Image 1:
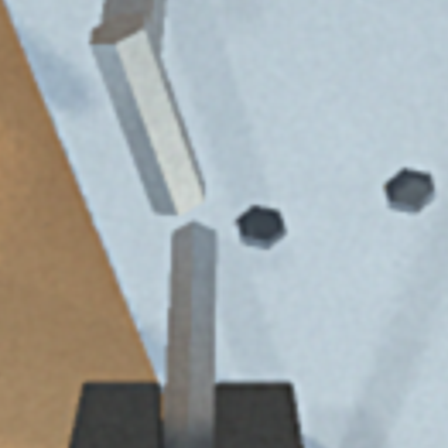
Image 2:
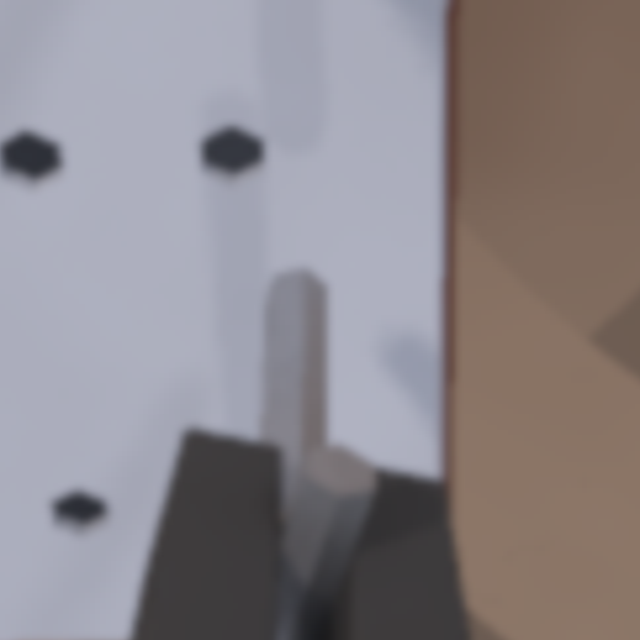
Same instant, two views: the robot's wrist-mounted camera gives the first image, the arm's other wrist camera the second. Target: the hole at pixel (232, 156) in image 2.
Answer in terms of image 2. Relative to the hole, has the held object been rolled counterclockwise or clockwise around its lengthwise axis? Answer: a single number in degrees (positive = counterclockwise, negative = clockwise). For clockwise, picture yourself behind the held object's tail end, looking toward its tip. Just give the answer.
-16
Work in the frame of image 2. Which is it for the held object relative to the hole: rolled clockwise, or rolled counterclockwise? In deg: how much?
clockwise, 16°
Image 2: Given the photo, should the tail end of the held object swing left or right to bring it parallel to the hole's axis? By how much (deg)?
right, 1°
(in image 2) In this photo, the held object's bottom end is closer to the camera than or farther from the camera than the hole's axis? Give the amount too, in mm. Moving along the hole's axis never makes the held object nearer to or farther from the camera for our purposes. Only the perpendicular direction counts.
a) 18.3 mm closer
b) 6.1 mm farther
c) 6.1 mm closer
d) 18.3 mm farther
b
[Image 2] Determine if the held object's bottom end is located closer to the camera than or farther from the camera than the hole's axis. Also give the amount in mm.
farther, 6.1 mm
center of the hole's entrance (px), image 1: x=260, y=227
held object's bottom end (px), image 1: x=194, y=240
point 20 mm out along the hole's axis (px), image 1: x=260, y=339
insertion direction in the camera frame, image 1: [0.01, -0.67, 0.74]
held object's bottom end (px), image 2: x=297, y=291
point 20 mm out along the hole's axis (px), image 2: x=224, y=301
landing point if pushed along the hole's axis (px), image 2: x=298, y=222
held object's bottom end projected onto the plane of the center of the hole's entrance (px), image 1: x=197, y=188
